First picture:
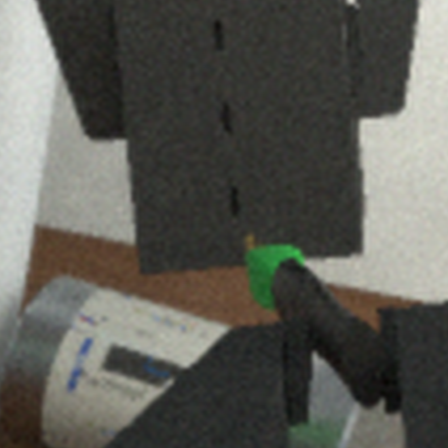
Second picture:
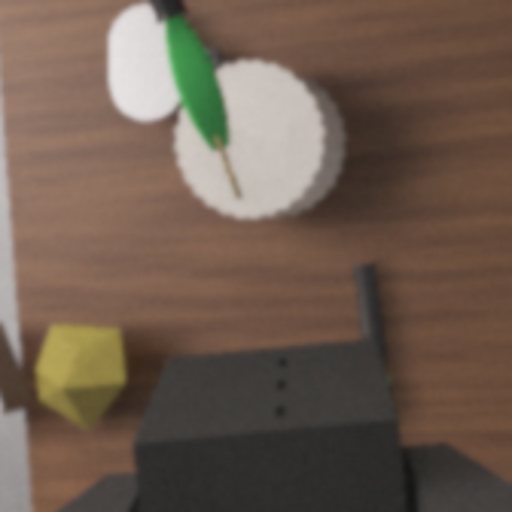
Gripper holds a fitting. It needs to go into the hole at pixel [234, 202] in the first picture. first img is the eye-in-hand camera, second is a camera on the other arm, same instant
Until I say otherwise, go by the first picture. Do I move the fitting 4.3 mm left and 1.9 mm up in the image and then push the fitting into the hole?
No. Swing the fitting's rear end 14° left, pivoting on its tip. Then make that move, and push it straight in.

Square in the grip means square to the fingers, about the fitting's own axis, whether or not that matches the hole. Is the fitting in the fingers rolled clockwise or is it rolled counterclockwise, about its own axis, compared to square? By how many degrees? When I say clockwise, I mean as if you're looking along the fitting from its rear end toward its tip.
Can't tell exactly from this view: somewhere between 22° clockwise and 12° counterclockwise. I'd look again from closer, or from another side.
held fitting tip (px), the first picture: (250, 250)
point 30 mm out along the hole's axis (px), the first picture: (214, 244)
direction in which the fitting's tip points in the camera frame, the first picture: [-0.29, -0.07, 0.95]
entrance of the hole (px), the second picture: (282, 361)
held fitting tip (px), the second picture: (239, 198)
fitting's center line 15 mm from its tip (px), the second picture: (204, 103)
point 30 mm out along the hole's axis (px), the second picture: (263, 167)
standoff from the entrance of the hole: 25.5 mm
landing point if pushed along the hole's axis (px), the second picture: (256, 360)
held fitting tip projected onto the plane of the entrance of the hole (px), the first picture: (263, 214)

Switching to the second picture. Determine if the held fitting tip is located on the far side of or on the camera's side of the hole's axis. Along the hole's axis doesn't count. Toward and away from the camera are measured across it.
far side
